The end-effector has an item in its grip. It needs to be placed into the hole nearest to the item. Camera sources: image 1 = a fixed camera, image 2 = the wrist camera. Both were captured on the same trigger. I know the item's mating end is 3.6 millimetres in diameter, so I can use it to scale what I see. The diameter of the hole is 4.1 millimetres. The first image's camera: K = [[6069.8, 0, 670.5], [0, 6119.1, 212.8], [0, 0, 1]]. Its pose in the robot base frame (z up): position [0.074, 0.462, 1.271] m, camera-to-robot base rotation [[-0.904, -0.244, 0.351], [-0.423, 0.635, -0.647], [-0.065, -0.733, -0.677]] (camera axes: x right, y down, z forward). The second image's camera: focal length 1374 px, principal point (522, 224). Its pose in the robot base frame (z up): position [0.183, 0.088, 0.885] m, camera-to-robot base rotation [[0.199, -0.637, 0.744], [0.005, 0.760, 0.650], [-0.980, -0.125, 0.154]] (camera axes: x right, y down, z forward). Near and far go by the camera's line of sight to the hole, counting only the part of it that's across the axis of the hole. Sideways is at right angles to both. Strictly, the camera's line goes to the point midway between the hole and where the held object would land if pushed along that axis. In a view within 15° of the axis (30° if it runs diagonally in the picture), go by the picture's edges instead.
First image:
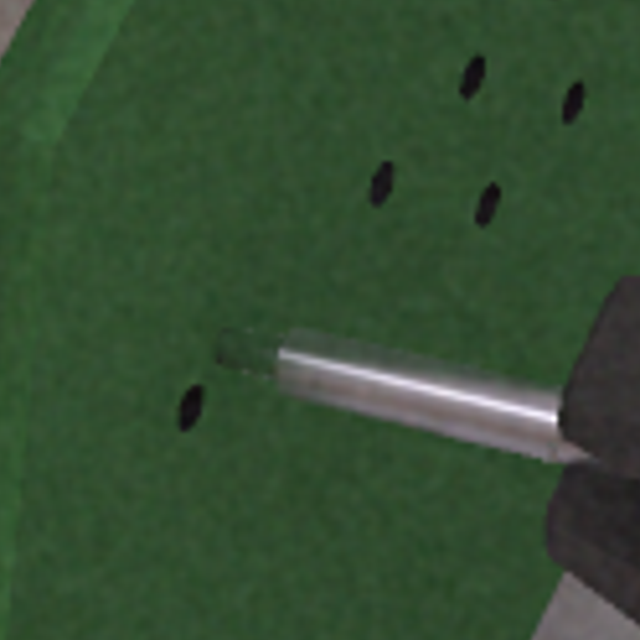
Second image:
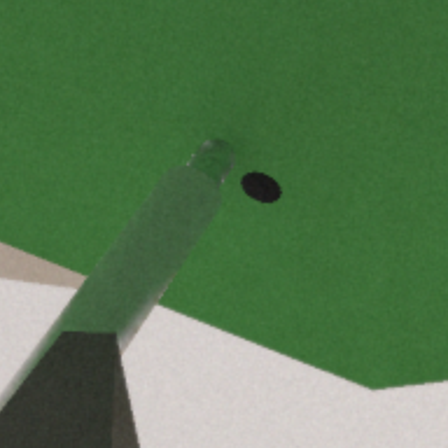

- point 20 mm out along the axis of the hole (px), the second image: (184, 346)
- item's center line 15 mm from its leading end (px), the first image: (386, 384)
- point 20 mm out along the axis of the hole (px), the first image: (400, 485)
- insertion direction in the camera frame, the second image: [0.20, -0.70, 0.69]
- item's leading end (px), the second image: (220, 150)
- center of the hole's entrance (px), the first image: (190, 407)
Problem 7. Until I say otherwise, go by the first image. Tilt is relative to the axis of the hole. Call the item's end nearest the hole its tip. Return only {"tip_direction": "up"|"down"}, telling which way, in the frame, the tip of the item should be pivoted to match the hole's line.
{"tip_direction": "up"}
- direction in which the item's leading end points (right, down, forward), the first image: [-0.91, -0.20, 0.36]
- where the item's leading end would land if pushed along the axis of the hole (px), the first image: (217, 343)
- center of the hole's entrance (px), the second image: (261, 187)
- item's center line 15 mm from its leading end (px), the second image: (149, 251)
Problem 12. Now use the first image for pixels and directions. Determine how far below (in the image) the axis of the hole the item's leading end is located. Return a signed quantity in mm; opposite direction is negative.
-5.5
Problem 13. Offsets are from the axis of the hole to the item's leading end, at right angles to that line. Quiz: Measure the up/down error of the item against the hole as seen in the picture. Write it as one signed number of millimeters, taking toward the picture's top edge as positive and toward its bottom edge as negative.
+5.5 mm
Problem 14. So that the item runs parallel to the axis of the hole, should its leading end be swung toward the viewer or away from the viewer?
away
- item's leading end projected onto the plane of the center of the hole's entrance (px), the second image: (222, 148)
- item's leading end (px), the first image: (221, 345)
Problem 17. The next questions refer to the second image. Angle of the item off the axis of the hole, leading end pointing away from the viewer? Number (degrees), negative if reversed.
+4
